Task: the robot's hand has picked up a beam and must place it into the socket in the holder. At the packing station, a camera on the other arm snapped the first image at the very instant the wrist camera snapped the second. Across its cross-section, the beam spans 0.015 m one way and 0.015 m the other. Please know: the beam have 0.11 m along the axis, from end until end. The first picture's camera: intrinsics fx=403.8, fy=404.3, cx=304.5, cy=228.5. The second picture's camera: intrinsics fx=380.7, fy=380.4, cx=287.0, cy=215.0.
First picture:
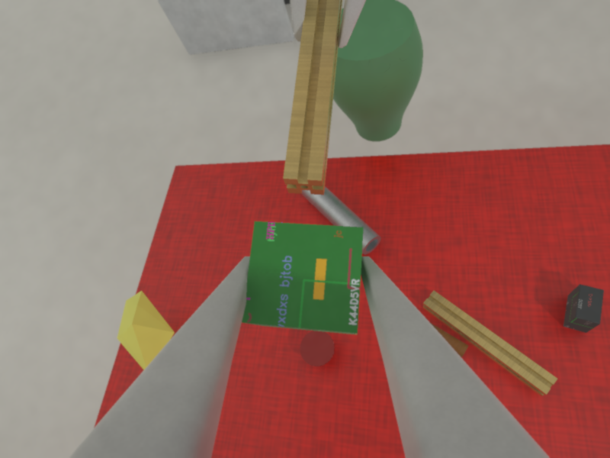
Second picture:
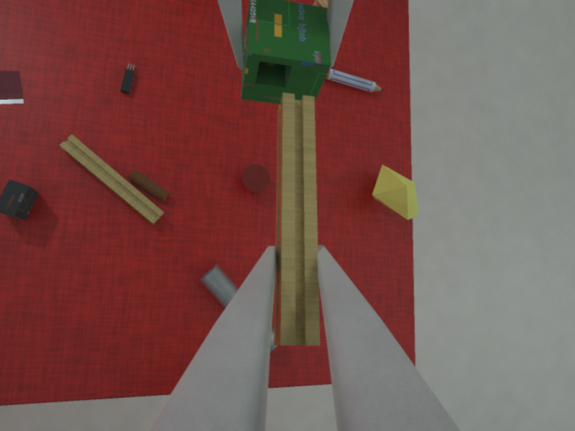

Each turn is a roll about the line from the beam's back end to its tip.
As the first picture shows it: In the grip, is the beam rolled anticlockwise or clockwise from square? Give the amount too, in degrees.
13° anticlockwise

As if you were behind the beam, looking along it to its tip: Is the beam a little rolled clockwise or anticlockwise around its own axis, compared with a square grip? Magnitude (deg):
13° clockwise

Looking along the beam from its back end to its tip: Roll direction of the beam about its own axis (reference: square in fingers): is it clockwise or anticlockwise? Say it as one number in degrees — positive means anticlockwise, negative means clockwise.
-13
